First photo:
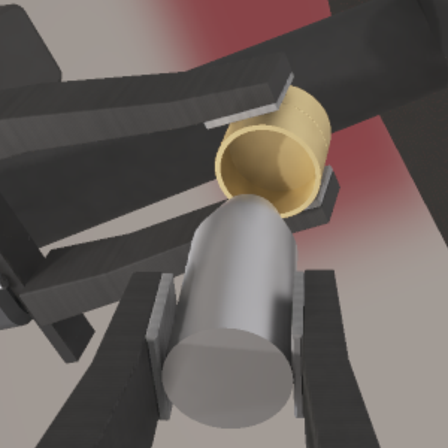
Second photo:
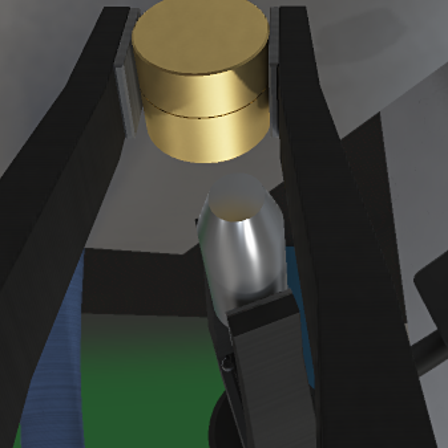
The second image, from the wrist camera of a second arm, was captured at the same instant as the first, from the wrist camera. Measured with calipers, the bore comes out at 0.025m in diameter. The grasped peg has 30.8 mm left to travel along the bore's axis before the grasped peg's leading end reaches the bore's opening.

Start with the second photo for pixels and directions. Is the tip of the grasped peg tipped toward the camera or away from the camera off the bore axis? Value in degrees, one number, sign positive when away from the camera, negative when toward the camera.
-7.7
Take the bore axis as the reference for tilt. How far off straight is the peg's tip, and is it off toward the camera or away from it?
7.7°, toward the camera
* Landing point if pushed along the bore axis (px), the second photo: (229,107)
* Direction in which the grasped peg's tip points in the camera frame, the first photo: [-0.04, -0.58, 0.82]
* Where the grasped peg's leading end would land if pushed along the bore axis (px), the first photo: (270,156)
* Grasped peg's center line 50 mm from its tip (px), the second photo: (249,286)
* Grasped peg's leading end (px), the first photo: (248,222)
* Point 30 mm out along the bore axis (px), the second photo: (218,203)
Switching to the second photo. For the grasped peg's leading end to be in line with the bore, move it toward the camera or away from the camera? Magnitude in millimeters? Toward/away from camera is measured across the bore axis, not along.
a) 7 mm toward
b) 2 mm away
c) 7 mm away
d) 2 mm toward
d
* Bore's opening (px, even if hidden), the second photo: (209,116)
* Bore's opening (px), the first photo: (267,173)
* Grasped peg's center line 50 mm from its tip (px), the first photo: (230,357)
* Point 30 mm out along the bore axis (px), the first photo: (246,238)
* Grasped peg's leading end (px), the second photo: (236,196)
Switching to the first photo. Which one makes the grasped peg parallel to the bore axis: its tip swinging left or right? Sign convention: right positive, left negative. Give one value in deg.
5.4
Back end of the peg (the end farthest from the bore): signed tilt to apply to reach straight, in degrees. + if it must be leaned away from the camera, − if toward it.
5.9°
